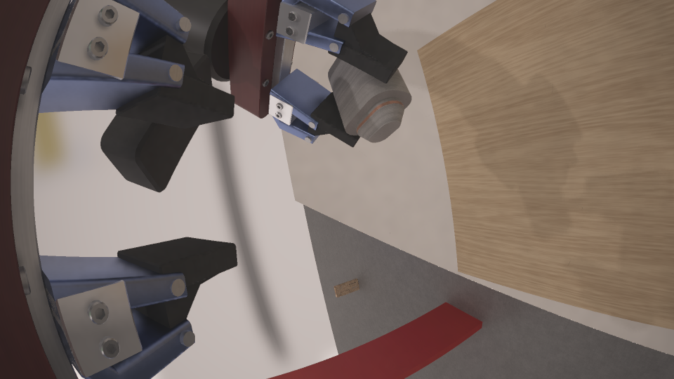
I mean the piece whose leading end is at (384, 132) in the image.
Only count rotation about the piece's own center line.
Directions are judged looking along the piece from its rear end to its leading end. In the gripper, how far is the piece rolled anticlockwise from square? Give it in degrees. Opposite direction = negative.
+11
